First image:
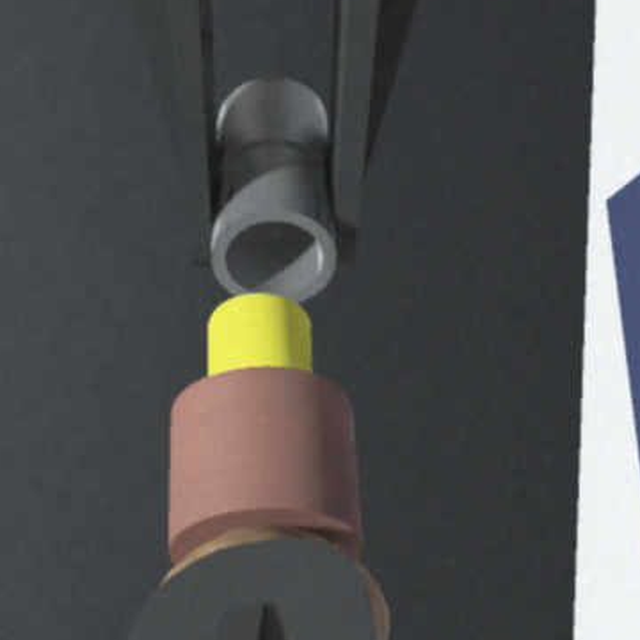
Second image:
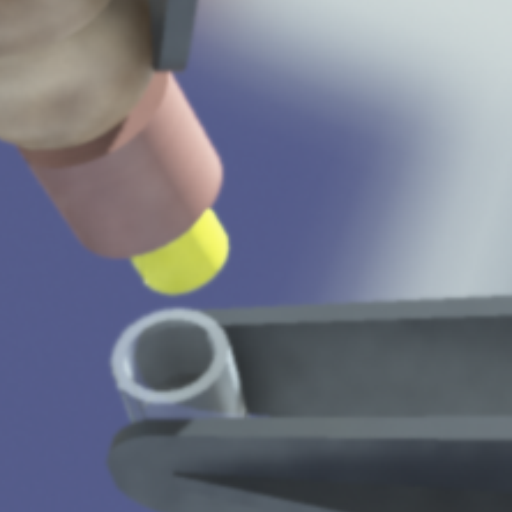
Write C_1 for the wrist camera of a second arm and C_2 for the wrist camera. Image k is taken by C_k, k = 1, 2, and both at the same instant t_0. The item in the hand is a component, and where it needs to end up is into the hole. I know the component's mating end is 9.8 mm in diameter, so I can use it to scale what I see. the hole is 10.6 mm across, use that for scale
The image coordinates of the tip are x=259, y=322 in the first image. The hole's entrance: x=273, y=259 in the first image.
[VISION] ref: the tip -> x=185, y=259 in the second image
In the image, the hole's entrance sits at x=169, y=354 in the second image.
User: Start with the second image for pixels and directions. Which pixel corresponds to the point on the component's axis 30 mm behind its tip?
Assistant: x=63, y=63

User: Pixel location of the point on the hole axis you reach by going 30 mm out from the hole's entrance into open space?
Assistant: x=110, y=173

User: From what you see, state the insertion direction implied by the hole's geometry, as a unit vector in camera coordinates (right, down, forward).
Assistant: [0.28, 0.68, 0.68]

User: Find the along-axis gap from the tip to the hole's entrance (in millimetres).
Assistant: 15 mm

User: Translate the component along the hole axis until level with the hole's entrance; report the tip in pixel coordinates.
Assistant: x=210, y=346

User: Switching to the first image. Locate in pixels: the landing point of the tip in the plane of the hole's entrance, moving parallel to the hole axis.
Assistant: x=259, y=226

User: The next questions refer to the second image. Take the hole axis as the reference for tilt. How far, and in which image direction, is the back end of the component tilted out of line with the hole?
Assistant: 11° to the left

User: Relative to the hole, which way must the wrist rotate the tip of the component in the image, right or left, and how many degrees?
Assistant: Left, 11 degrees

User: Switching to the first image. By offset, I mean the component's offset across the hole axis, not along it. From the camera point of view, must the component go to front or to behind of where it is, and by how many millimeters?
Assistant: To behind, 5 mm

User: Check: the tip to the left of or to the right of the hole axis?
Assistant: Left

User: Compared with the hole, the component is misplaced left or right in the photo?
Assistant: Left
